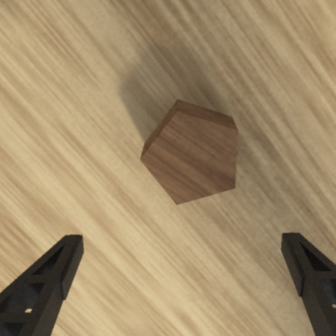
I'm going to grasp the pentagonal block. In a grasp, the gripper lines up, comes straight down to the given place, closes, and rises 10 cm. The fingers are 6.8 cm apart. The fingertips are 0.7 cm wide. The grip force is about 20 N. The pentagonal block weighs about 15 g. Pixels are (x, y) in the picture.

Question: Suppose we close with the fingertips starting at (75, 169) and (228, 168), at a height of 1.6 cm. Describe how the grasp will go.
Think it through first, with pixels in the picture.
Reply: Way in: a finger hits the pentagonal block at (231, 164).
Answer: A finger hits the pentagonal block on the way in.
